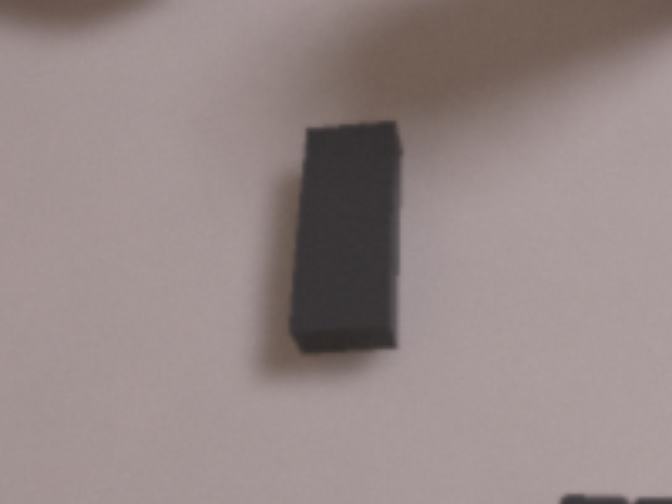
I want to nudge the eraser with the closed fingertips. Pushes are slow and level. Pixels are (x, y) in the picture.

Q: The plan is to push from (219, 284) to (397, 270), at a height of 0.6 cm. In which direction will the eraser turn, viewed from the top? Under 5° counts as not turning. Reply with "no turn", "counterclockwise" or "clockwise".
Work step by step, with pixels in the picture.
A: In the picture, it goes mostly right.
The center of mass is at (349, 233).
The push's line passes below the center of mass.
Pushing right, below the center of mass, turns it counterclockwise.
Answer: counterclockwise
